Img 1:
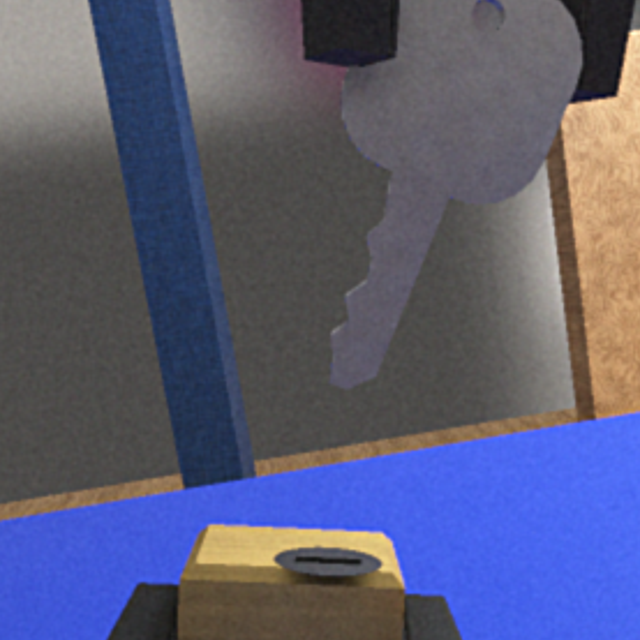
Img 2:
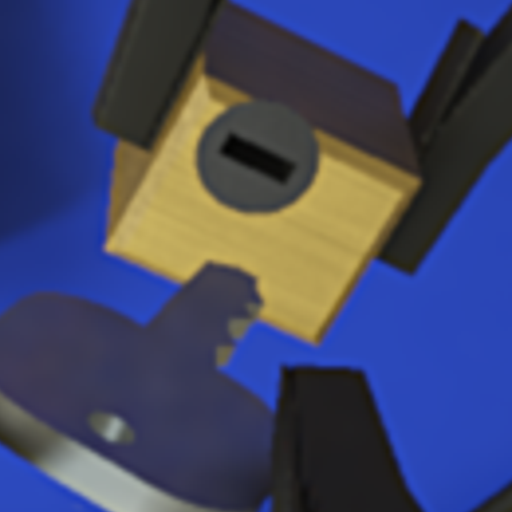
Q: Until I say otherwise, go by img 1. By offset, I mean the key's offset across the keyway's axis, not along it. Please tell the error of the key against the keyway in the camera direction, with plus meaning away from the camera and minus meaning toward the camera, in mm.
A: +4.3 mm
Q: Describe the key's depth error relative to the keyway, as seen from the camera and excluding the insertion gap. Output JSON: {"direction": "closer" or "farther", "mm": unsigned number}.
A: {"direction": "farther", "mm": 4.3}
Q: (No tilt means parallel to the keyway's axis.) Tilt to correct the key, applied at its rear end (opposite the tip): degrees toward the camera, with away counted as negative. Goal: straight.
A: -3°
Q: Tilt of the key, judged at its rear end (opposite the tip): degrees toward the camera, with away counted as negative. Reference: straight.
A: 3°
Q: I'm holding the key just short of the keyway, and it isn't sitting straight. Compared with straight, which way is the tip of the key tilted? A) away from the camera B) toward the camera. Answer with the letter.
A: A
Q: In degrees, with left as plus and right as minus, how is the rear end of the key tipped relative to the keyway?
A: -18°
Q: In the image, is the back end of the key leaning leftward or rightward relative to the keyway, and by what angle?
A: Rightward, 18°
